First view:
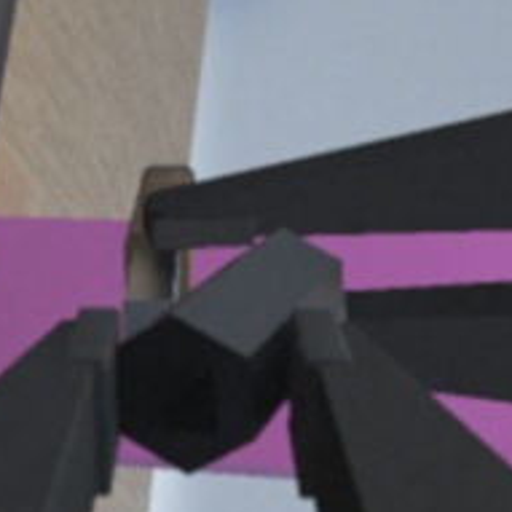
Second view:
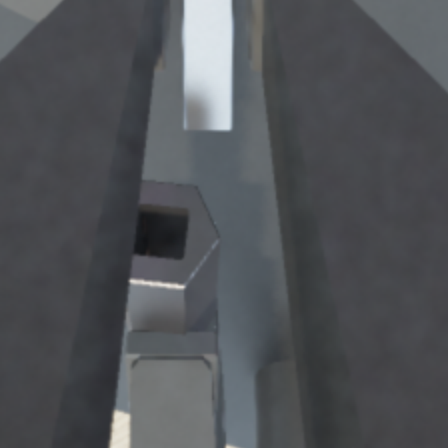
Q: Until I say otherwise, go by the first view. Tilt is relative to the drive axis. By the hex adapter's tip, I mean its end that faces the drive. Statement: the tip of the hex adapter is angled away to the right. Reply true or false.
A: true
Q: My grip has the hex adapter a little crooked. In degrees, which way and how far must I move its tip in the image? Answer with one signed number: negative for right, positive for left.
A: 20°
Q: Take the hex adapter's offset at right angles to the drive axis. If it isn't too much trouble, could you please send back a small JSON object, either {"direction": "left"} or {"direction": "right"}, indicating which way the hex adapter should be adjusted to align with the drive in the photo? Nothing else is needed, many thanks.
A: {"direction": "left"}
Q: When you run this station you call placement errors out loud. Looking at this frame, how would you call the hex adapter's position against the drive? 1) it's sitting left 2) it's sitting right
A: 2
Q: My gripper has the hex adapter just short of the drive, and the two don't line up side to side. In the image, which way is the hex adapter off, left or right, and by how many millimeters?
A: Right, 24.2 mm
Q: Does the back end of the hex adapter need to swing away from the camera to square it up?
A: Yes
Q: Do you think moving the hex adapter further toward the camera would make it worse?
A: Yes
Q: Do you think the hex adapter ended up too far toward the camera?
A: Yes
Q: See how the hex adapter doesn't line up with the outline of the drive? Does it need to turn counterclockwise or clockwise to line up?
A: clockwise
